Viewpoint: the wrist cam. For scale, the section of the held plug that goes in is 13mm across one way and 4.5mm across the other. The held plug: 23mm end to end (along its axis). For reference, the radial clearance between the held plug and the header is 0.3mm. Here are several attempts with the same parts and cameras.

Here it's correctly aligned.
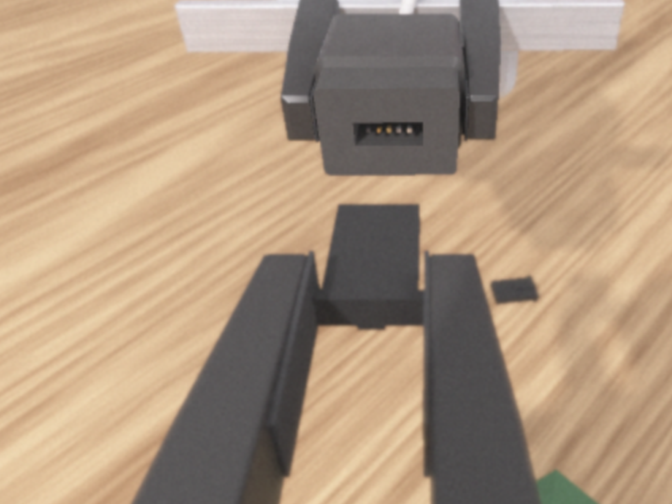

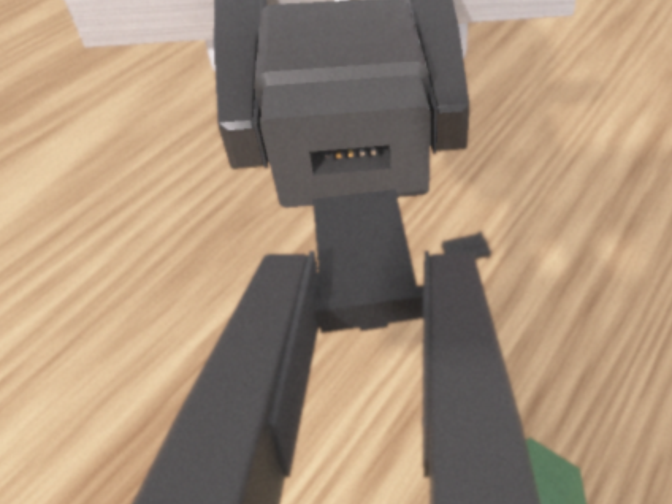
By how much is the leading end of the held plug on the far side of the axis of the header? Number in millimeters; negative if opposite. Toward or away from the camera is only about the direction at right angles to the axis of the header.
0.0

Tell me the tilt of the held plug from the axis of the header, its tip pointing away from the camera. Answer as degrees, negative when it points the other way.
-0.4

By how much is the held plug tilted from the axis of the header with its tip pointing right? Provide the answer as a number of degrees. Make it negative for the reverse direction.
-2.2

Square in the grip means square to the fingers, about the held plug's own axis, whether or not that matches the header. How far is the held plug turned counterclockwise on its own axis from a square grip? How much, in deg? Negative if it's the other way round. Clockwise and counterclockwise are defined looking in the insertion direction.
-0.5

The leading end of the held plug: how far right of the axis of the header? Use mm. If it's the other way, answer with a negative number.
0.0
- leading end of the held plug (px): (355, 203)
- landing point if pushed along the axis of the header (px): (351, 160)

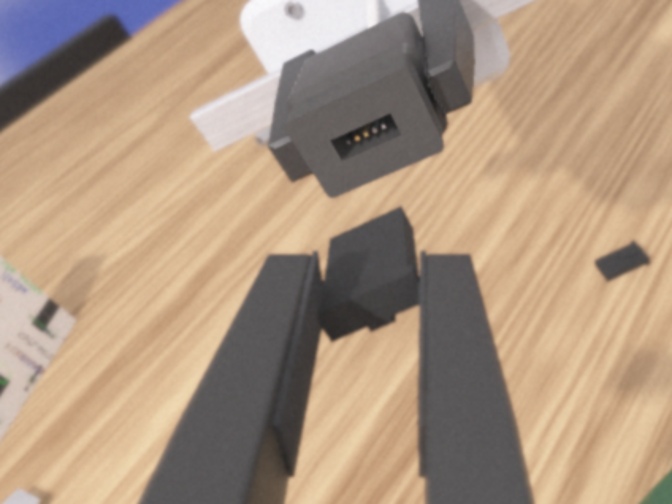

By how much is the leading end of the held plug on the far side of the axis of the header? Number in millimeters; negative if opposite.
3.0

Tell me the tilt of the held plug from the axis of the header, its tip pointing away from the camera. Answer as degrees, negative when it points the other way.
6.6

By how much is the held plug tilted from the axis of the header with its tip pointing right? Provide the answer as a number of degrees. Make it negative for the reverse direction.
-1.6

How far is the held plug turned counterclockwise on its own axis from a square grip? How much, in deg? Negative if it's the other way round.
24.4

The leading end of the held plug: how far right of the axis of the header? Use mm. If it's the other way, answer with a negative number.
2.8
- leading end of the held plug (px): (371, 232)
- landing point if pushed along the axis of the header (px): (378, 153)

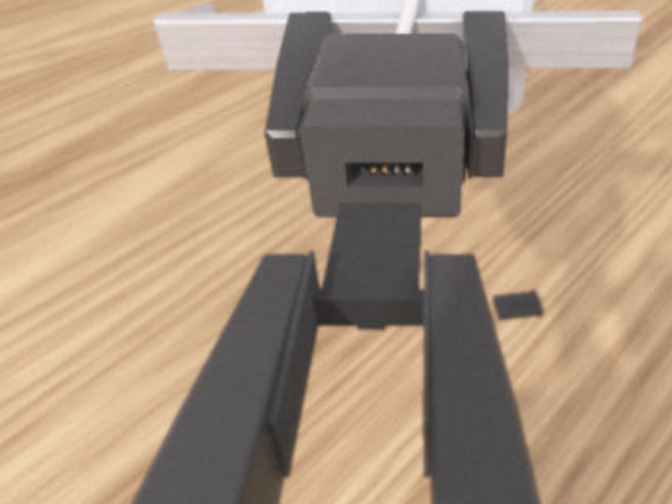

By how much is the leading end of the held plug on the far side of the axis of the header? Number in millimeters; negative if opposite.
0.0

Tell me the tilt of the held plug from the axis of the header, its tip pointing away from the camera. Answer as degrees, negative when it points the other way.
0.0

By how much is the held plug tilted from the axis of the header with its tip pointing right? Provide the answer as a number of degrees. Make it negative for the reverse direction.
0.6

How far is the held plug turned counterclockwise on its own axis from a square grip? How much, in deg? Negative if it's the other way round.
0.0

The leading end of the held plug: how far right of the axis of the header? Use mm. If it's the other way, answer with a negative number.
0.1
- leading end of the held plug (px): (381, 213)
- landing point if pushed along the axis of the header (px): (385, 174)

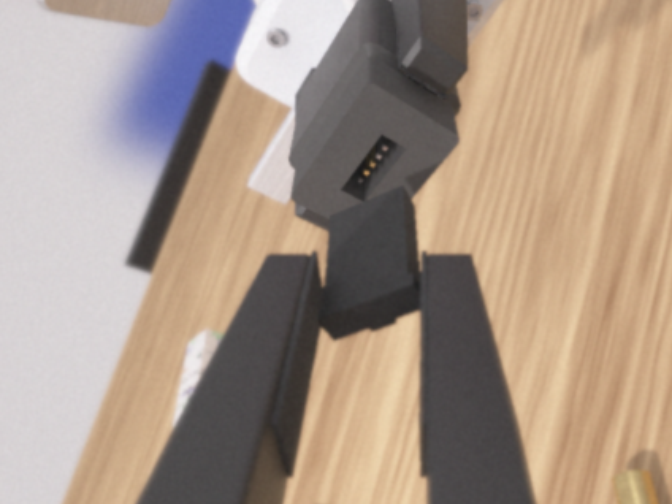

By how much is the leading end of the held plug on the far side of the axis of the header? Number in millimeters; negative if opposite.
-0.1

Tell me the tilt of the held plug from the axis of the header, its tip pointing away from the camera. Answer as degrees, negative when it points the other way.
-0.3

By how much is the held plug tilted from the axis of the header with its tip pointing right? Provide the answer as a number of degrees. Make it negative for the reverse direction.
0.2

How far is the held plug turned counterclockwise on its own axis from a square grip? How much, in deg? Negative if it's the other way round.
24.3

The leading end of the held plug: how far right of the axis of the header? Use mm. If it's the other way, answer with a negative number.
0.0
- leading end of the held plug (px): (372, 209)
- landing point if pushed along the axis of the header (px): (372, 169)

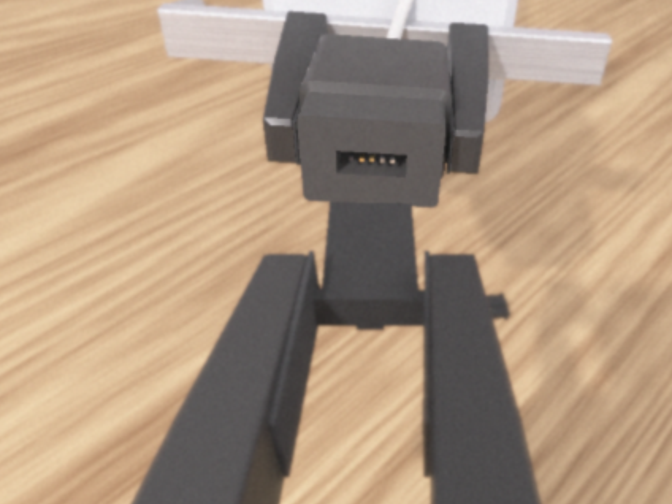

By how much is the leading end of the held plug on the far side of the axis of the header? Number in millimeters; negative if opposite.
-4.1

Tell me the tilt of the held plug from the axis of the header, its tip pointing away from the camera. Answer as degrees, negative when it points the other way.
-0.1

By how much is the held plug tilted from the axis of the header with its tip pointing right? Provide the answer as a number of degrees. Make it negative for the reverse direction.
-4.0

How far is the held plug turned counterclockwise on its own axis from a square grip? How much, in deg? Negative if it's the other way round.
-4.3

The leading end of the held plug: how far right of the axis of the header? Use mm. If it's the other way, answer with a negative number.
1.0
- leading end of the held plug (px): (370, 213)
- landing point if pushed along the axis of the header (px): (379, 146)

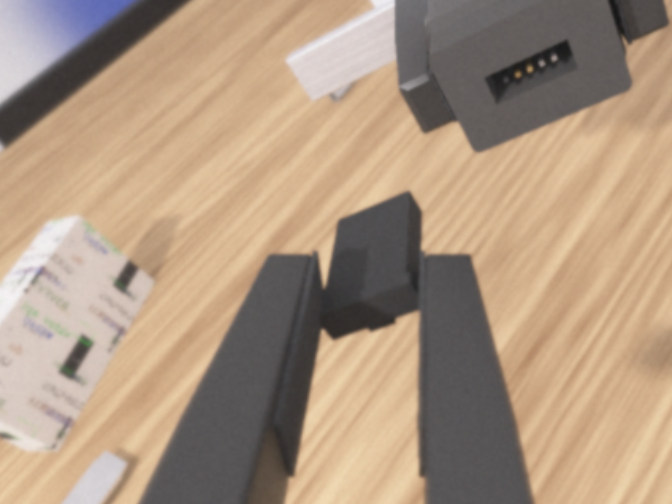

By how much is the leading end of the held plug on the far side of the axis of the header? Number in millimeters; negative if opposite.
18.8

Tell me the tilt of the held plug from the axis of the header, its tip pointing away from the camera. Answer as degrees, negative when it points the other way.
-0.8

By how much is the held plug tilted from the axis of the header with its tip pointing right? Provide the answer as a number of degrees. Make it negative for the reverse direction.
-2.7

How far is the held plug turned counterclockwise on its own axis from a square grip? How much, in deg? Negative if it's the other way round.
25.9

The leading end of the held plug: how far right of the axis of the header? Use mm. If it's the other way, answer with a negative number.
-23.1
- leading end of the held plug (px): (380, 214)
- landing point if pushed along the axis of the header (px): (387, 174)

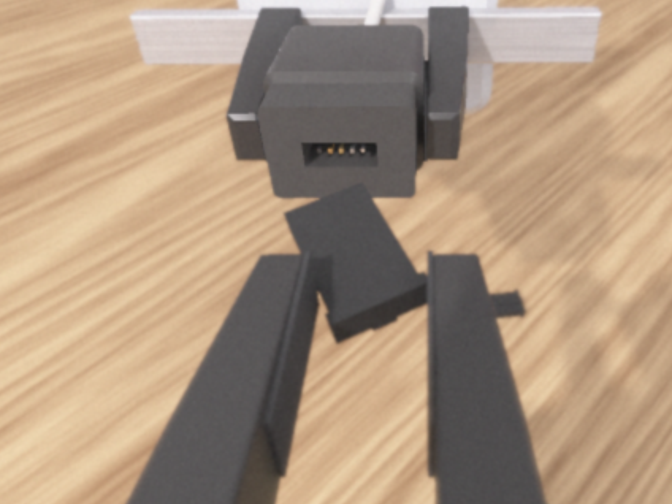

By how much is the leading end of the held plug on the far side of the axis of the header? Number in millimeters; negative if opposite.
-1.7

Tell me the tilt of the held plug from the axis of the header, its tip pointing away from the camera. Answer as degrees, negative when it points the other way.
-2.6

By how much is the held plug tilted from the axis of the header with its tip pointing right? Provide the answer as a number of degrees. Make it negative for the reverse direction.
-28.3

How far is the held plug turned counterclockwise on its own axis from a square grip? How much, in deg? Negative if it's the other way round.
3.6

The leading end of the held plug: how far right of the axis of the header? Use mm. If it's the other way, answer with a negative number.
-0.5
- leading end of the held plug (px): (325, 205)
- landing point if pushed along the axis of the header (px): (339, 146)
